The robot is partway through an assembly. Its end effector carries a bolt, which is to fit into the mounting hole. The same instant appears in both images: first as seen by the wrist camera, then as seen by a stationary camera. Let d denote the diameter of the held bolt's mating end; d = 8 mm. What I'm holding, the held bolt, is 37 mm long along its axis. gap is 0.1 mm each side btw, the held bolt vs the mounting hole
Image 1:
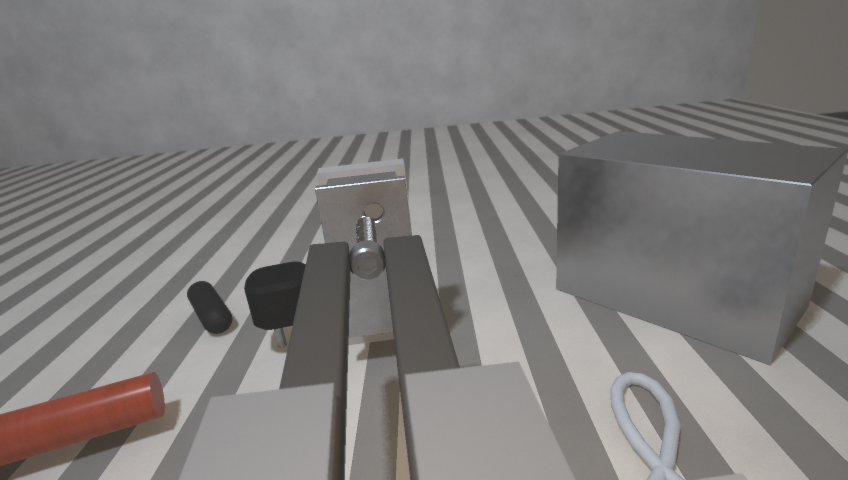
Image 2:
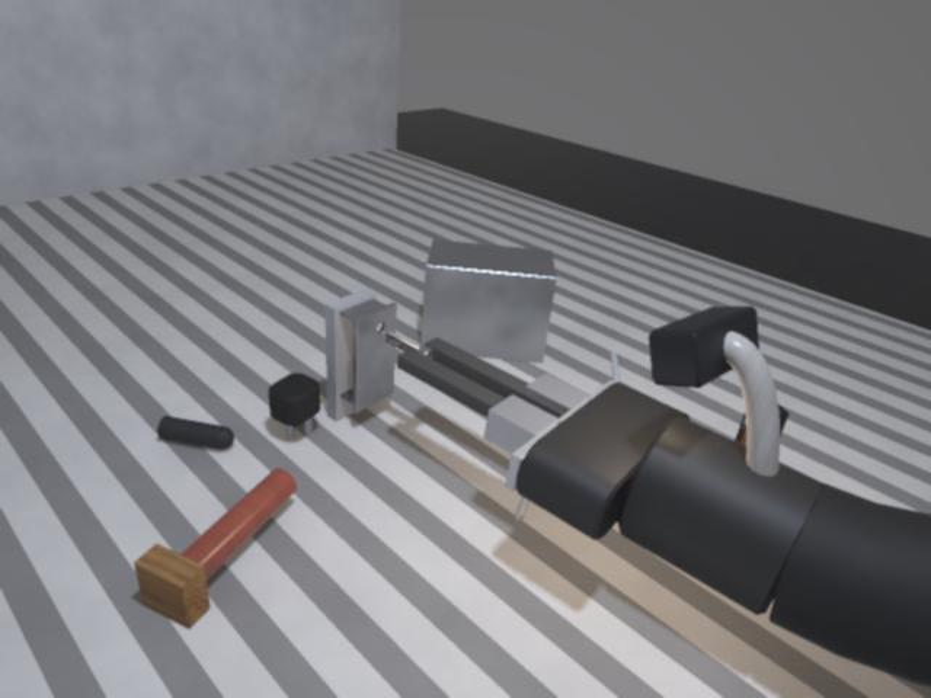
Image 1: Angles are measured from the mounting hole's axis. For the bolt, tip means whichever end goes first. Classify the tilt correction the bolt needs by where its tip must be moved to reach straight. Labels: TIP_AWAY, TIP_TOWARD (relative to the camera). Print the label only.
TIP_AWAY

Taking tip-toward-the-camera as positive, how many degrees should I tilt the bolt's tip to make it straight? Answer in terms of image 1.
-2 degrees

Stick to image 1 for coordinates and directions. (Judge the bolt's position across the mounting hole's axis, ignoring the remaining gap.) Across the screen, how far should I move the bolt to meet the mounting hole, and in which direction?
3.3 mm to the right

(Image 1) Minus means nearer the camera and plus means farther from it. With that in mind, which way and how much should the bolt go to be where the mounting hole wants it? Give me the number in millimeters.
-1.6 mm

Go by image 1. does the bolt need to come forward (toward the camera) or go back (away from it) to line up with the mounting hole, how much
forward, 1.6 mm
